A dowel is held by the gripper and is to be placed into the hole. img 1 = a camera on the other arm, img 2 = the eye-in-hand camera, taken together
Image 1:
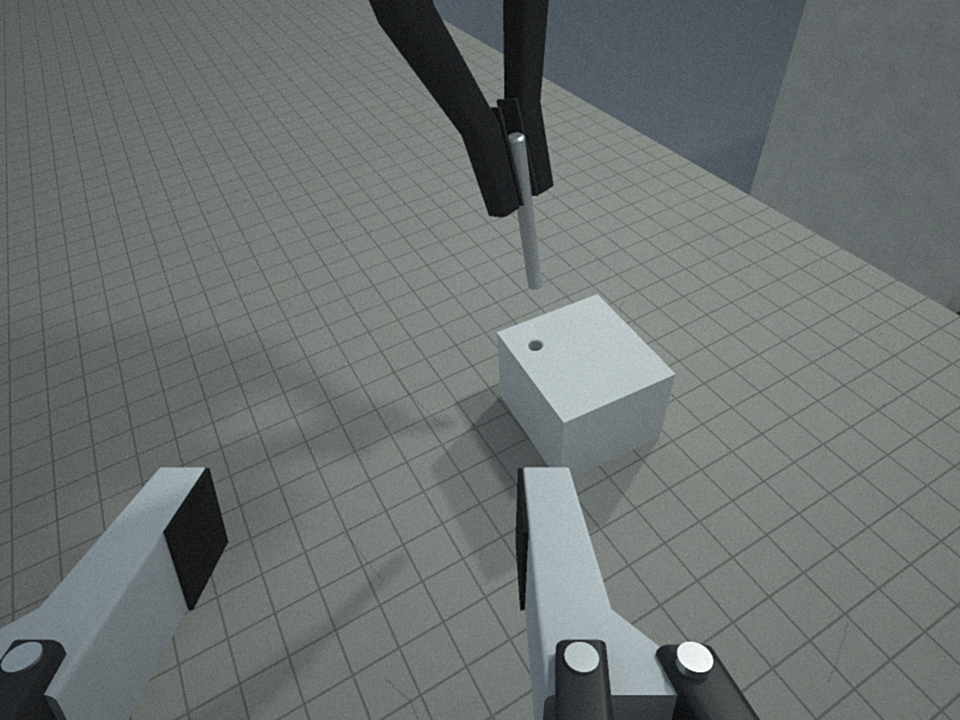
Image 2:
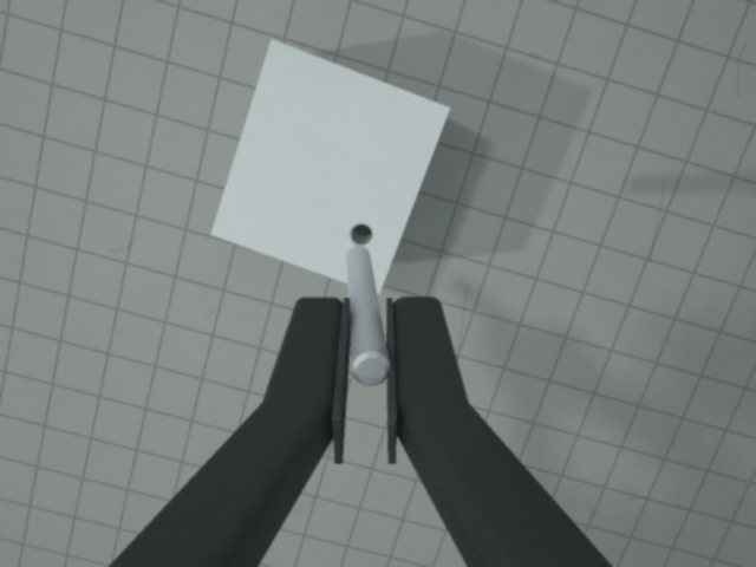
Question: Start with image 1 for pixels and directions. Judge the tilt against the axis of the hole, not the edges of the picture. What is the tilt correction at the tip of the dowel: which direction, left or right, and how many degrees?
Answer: Left, 6.3°
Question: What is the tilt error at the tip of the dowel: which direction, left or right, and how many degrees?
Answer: Right, 6.3°
